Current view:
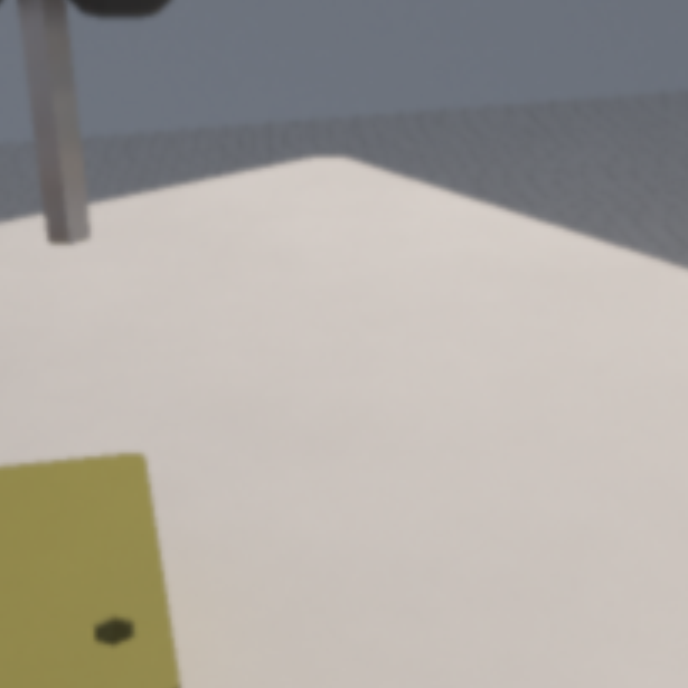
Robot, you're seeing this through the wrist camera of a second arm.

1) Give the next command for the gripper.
It's lined up and straight, so slide it straight in.
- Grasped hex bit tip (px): [69, 239]
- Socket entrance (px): [112, 630]
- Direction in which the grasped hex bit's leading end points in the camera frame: [0.11, 0.89, 0.44]
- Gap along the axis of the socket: 64 mm
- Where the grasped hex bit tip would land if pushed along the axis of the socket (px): [113, 630]
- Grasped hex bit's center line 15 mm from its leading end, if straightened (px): [56, 123]
